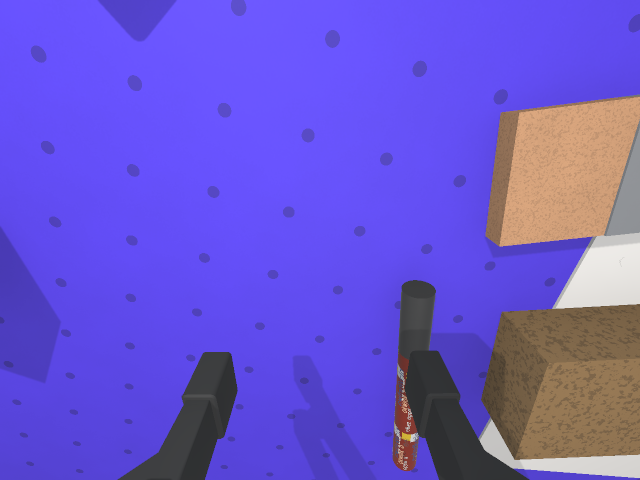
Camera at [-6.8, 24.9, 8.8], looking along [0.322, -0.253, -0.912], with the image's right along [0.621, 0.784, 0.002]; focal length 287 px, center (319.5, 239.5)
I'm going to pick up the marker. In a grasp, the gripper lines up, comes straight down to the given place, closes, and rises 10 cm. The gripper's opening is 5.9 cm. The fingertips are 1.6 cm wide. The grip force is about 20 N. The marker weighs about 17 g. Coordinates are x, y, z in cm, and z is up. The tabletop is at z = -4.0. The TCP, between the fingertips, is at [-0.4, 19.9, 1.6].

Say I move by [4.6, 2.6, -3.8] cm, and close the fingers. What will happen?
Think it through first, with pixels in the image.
Open fingertips: [359, 336] and [479, 335]
Their height above the table: 1.8 cm
Way in: clear.
Between the pads: nothing. They close 0.2 cm short of it.
Answer: The fingers miss it, and close on air.
